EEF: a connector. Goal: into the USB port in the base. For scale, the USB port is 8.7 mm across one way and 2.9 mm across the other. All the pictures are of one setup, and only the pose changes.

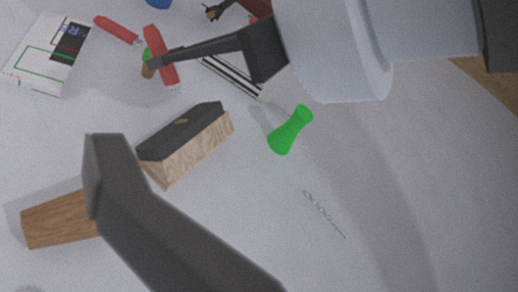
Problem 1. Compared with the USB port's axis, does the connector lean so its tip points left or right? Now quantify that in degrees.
0°
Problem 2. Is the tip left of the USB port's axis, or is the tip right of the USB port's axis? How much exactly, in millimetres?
4 mm right
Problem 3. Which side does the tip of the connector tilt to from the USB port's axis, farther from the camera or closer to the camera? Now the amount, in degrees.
0°

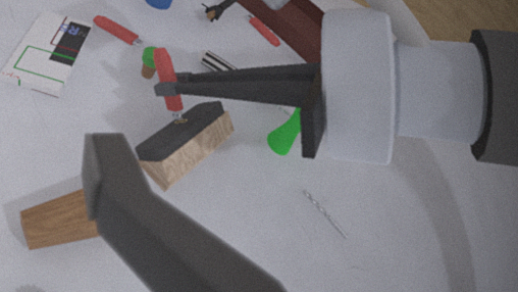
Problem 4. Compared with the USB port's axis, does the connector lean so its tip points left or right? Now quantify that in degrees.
7° left
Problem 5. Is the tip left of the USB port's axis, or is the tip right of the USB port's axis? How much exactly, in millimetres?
1 mm left
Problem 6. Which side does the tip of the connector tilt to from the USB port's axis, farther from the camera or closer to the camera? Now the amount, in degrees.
7° farther

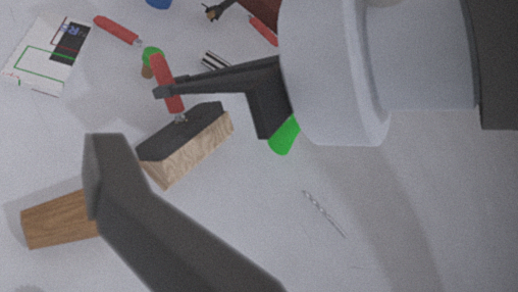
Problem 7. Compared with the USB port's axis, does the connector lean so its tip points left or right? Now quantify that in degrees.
0°
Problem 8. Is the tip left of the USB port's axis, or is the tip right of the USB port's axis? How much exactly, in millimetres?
0 mm
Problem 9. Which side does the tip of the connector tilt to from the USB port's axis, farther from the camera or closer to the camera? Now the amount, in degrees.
0°

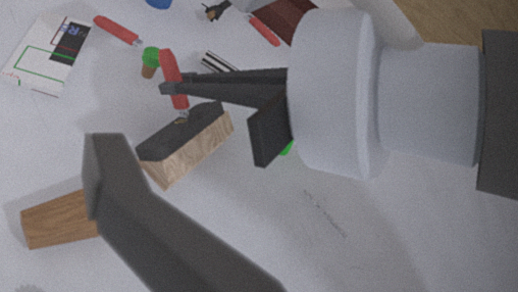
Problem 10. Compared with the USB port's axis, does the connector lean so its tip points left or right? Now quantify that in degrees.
4° left
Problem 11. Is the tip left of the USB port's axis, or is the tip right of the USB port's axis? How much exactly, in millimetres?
3 mm right
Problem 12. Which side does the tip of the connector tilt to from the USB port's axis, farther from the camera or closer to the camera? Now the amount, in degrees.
5° farther

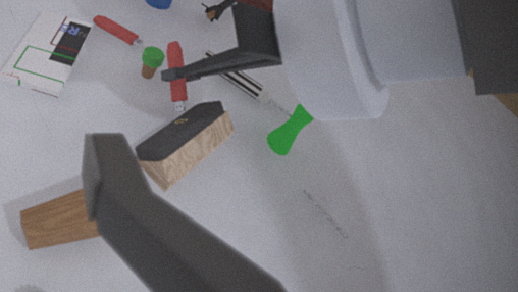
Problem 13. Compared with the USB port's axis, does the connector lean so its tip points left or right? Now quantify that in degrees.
16° left
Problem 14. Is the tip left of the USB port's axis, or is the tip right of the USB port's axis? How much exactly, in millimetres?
2 mm right
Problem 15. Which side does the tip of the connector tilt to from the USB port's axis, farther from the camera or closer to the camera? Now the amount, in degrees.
18° closer

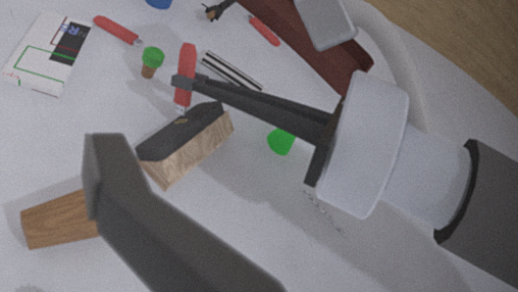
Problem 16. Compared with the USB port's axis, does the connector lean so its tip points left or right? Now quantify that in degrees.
28° left
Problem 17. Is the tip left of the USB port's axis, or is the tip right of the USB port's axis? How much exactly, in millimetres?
1 mm right
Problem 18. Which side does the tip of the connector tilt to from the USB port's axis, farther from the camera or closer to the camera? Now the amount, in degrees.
8° farther

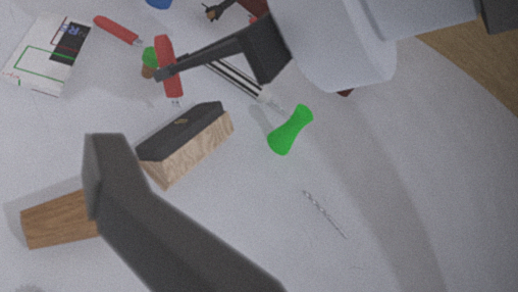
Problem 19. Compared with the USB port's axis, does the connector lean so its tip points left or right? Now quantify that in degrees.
9° left
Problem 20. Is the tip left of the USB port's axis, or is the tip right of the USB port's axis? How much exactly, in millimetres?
1 mm right
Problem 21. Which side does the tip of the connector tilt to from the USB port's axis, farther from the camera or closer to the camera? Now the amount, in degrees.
3° farther

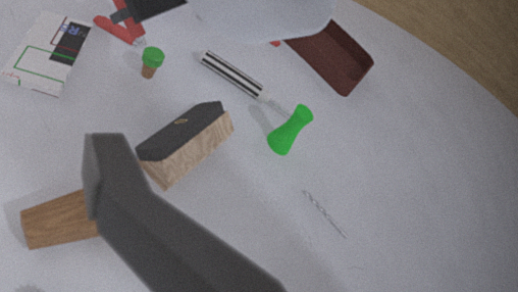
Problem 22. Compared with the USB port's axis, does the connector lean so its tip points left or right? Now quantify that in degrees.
2° right
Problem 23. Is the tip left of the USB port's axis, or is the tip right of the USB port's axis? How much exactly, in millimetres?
4 mm left
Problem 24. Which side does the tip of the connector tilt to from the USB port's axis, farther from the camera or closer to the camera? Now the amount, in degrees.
1° farther
